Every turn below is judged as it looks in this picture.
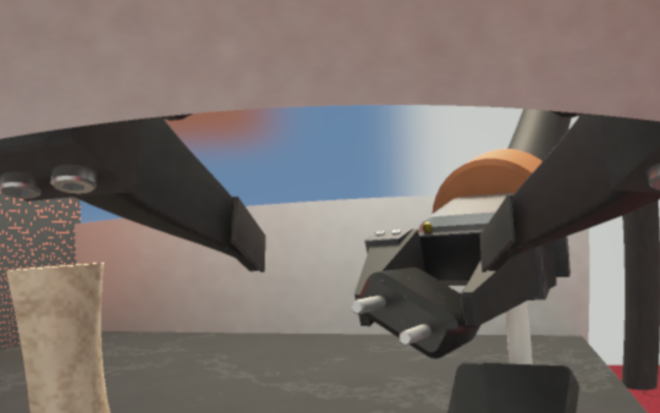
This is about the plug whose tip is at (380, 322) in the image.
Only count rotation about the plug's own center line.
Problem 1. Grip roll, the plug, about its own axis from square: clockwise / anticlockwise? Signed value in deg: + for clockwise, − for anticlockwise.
31

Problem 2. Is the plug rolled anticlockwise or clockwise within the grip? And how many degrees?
31 deg clockwise
